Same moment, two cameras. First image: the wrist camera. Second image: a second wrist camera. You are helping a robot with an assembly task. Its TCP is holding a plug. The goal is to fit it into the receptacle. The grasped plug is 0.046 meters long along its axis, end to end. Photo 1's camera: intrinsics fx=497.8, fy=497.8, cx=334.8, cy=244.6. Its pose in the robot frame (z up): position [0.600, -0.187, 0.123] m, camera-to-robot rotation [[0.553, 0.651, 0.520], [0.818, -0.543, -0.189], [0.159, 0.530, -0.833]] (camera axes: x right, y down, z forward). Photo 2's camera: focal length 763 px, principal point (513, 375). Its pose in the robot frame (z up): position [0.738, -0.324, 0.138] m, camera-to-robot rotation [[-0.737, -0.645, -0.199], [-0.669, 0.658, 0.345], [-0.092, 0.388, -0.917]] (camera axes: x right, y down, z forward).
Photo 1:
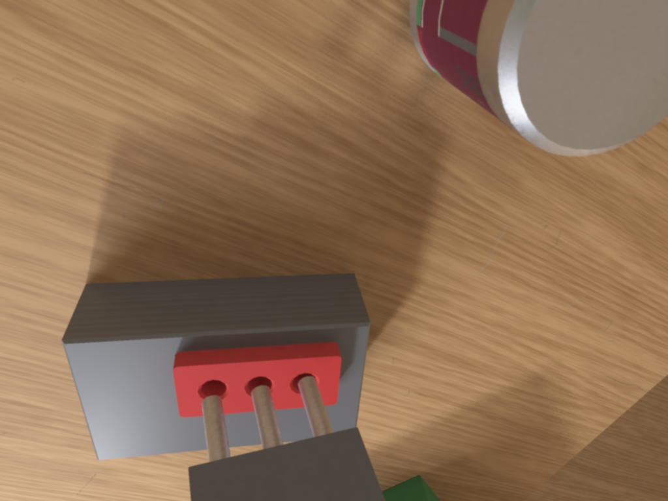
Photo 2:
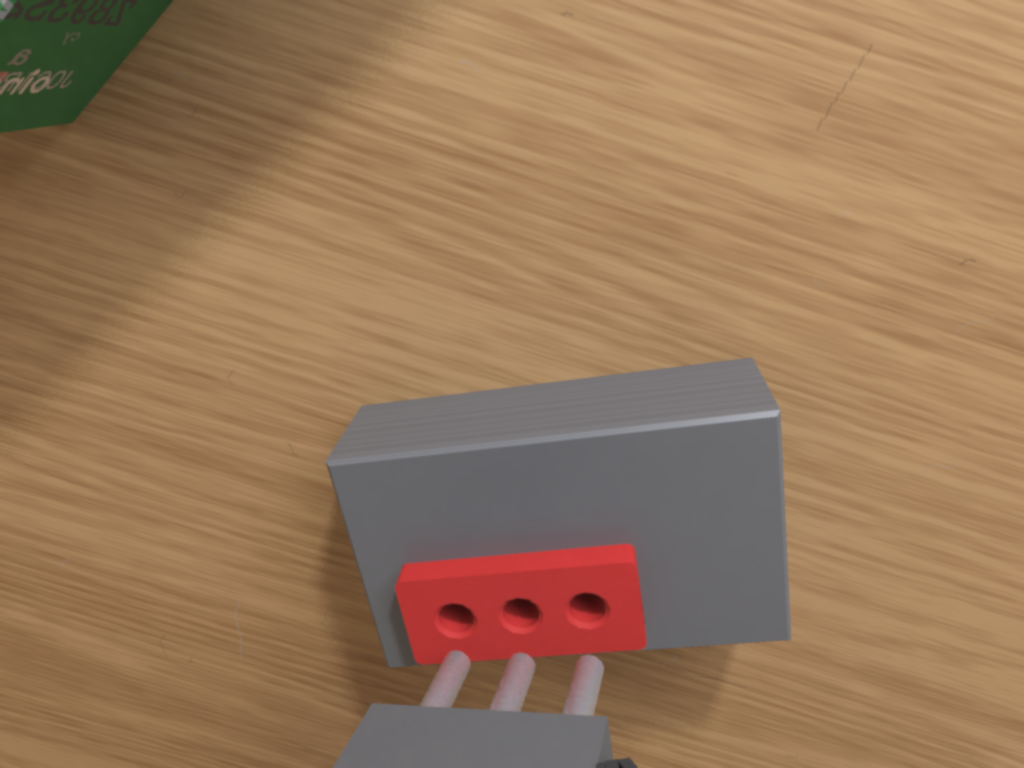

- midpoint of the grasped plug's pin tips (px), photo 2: (522, 664)

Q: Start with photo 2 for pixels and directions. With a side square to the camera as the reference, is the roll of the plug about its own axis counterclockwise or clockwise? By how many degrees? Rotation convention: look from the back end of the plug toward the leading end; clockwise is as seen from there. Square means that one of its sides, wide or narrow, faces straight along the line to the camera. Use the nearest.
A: counterclockwise, 26°
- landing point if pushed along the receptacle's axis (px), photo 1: (259, 373)
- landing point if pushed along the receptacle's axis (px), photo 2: (525, 639)

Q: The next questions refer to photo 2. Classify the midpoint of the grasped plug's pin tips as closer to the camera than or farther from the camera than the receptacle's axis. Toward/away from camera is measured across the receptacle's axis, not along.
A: farther
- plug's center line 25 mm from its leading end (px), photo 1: (282, 488)
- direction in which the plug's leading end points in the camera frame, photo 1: [-0.30, -0.61, 0.73]
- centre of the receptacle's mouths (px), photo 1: (259, 387)
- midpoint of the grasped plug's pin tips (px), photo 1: (260, 391)

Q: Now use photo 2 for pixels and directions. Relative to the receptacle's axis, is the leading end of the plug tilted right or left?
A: right

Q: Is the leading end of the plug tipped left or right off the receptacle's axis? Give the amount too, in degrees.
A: right, 10°
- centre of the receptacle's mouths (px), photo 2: (520, 615)

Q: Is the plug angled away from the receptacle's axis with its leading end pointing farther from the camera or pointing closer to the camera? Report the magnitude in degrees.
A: farther, 4°

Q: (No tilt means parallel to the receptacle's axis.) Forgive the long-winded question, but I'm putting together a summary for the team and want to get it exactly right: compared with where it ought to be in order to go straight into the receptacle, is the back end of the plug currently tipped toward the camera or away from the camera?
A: Toward
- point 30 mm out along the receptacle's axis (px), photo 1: (264, 493)
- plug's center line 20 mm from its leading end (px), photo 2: (489, 750)

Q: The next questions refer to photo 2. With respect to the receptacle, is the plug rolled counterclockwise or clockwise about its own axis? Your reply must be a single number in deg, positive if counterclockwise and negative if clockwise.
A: 0
